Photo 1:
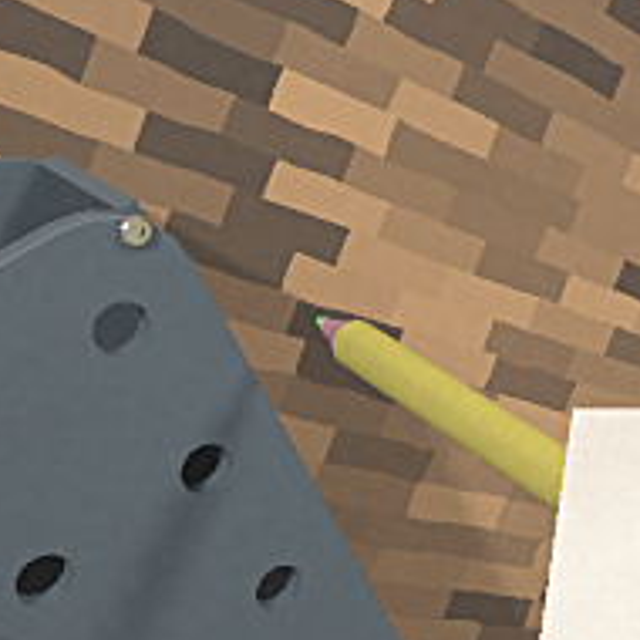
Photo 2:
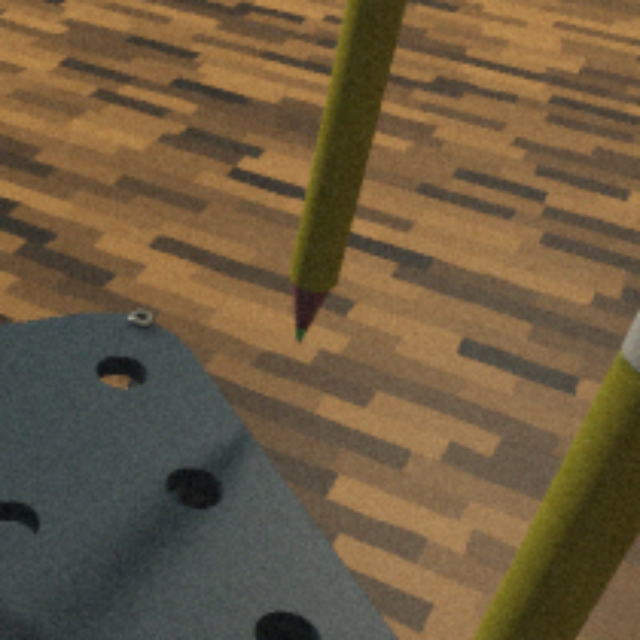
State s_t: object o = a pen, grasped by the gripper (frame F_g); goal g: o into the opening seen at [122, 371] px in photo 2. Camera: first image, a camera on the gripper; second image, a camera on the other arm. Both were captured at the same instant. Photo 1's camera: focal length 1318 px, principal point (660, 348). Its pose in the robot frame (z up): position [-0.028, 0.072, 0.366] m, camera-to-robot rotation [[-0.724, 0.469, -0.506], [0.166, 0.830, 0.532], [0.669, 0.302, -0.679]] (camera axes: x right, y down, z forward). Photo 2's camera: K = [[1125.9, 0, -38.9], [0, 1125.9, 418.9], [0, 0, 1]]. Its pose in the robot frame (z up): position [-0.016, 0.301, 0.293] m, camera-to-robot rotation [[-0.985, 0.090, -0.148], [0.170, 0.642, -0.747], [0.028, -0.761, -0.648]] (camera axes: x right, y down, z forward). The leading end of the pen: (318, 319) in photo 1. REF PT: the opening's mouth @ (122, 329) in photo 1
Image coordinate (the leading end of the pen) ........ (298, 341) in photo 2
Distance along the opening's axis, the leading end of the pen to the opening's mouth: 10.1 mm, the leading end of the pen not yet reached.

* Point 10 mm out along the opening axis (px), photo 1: (149, 349)

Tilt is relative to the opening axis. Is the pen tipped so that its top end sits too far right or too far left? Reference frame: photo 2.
left

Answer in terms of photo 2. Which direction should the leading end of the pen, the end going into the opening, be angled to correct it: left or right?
left
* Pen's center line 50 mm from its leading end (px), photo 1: (495, 435)
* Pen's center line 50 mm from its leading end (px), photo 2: (370, 29)

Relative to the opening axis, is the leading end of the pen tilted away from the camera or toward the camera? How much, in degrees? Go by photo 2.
Away, 1 deg
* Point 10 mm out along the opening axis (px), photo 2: (129, 322)
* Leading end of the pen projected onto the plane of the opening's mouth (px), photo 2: (285, 391)
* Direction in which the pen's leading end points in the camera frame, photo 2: [0.01, 0.76, 0.65]
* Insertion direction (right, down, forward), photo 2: [-0.03, 0.76, 0.65]
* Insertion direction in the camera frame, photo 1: [-0.67, -0.30, 0.68]
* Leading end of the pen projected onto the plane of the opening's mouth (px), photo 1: (287, 301)

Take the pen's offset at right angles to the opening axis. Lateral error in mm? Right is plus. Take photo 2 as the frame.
26.4 mm

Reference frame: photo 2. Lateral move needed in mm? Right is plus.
-26.4 mm
